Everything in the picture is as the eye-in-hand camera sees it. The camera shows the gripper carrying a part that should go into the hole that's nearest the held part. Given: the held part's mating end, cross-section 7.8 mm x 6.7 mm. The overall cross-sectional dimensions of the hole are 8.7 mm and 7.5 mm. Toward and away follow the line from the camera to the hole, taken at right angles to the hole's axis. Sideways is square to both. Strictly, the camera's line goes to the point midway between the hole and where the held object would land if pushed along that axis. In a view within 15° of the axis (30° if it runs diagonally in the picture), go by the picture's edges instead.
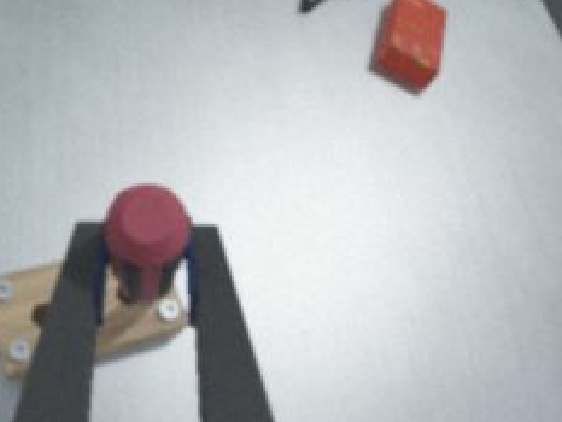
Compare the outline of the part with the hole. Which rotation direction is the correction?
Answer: Counterclockwise
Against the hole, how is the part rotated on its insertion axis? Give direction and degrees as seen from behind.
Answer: Clockwise 19°
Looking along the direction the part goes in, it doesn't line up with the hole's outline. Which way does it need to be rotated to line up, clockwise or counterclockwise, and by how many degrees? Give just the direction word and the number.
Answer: counterclockwise 19
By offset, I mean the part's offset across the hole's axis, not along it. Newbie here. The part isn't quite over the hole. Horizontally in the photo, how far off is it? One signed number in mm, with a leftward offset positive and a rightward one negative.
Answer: -4.8 mm
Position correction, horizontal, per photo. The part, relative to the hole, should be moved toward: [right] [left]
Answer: Left
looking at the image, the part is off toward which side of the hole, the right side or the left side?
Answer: the right side
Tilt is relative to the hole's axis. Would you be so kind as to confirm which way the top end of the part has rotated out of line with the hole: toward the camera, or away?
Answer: Toward
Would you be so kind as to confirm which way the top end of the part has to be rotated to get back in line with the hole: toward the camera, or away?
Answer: Away
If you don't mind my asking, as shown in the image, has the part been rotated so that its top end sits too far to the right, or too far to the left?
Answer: Its top end sits 5° too far to the left.
